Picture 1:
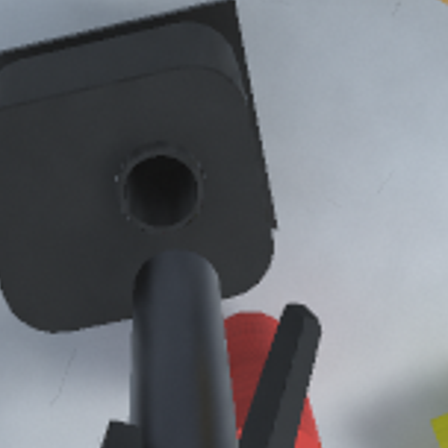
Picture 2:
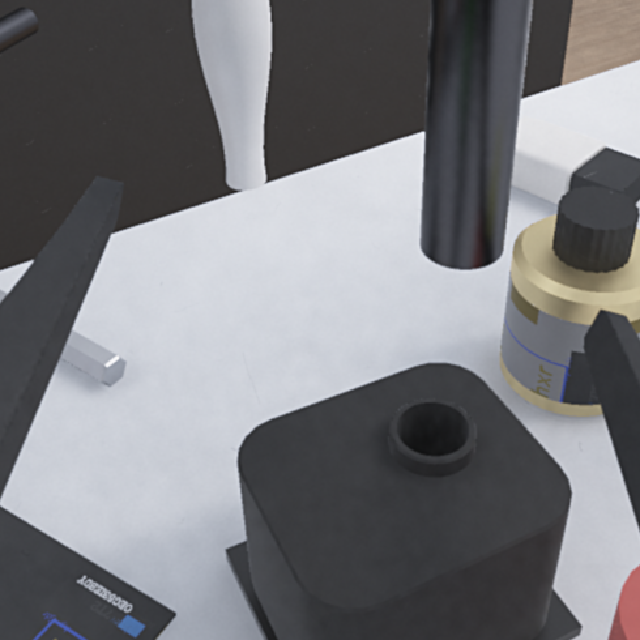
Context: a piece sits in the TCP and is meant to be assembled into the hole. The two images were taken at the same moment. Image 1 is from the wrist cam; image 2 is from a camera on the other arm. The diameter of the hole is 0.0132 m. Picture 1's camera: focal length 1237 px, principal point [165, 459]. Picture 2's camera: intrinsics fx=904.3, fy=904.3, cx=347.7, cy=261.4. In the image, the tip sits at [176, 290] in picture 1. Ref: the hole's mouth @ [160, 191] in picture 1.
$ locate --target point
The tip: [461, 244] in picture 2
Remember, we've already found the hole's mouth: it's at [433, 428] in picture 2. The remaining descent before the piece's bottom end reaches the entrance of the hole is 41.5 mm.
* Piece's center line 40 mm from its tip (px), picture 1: [182, 419]
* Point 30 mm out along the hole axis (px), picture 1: [161, 253]
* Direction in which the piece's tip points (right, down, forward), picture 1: [-0.01, -0.51, 0.86]
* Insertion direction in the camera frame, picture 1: [-0.01, -0.51, 0.86]
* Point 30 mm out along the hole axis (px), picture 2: [441, 300]
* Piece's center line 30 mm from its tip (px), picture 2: [476, 62]
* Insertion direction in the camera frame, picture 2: [0.01, 0.80, 0.60]
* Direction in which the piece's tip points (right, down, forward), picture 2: [0.01, 0.80, 0.60]
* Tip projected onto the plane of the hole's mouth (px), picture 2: [446, 431]
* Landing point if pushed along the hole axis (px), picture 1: [172, 198]
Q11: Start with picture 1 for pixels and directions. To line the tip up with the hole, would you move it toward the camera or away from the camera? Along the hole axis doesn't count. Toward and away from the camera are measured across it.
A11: Toward
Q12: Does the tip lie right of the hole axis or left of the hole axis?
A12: Right
